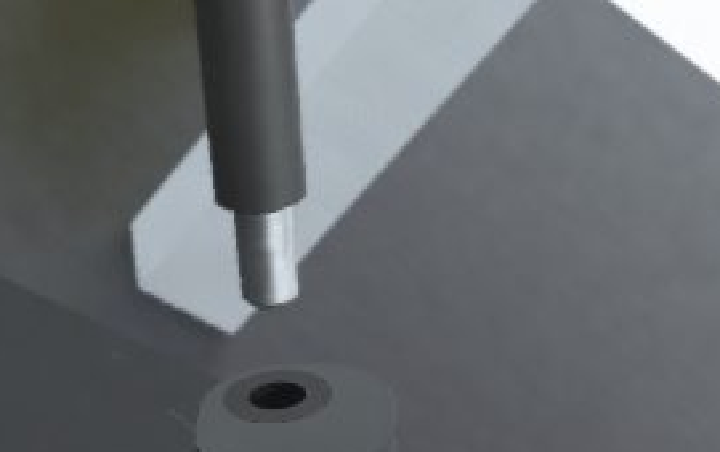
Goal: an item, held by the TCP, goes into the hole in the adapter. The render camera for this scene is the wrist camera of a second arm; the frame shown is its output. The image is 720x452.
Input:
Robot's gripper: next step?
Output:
It's lined up and straight, so slide it straight in.
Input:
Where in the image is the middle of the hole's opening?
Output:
(277, 395)
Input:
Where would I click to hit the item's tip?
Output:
(270, 300)
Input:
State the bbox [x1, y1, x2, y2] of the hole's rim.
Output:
[248, 382, 306, 410]
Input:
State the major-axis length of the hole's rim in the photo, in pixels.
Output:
58
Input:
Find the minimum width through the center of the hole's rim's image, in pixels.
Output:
28
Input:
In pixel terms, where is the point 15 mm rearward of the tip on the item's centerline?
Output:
(256, 155)
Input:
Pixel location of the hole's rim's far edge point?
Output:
(275, 382)
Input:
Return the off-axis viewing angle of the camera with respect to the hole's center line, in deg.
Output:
61.6
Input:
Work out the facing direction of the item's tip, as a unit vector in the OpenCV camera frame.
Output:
[0.08, 0.87, 0.49]
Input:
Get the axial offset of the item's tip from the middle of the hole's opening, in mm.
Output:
10.5
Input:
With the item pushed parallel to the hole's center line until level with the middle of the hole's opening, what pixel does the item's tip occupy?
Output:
(278, 395)
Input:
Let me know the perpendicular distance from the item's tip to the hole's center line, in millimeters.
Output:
0.2
